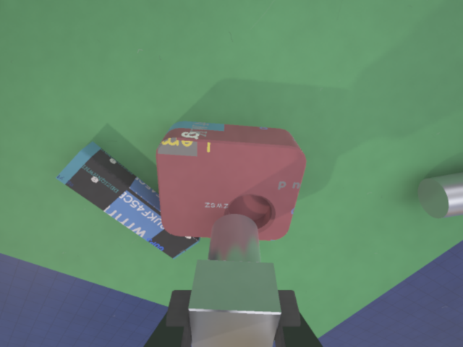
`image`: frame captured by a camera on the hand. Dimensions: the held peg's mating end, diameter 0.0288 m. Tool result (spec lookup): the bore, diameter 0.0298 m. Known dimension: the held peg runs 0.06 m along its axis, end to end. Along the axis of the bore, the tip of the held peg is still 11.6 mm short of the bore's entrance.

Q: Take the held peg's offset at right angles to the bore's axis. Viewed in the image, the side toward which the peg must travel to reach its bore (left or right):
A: Right
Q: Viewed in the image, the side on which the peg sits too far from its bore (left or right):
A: Left
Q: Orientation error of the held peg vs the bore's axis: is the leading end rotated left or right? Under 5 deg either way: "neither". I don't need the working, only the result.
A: neither
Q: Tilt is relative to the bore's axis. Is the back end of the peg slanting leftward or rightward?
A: It slants leftward.
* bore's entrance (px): [249, 215]
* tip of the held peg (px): [234, 232]
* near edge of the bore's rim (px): [248, 196]
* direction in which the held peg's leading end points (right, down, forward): [0.02, -0.51, 0.86]
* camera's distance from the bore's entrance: 16.0 cm
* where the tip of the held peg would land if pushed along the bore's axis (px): [234, 220]
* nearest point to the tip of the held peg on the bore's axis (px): [251, 227]
